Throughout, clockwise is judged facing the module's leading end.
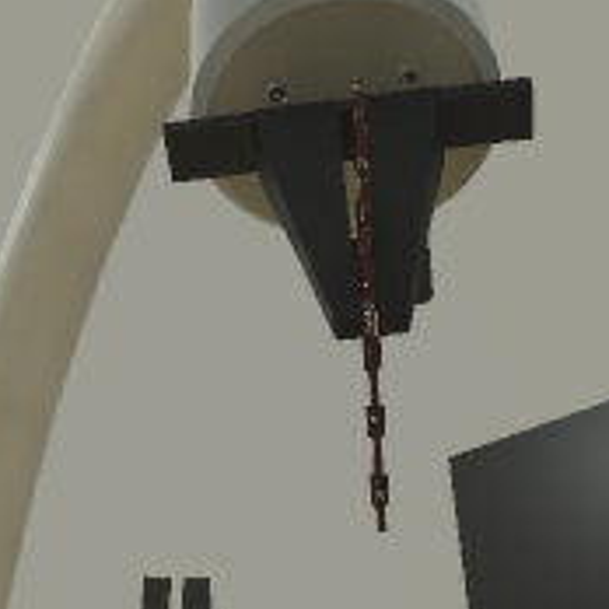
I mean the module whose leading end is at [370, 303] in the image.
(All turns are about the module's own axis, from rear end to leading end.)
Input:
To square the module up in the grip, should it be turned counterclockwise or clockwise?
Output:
Counterclockwise
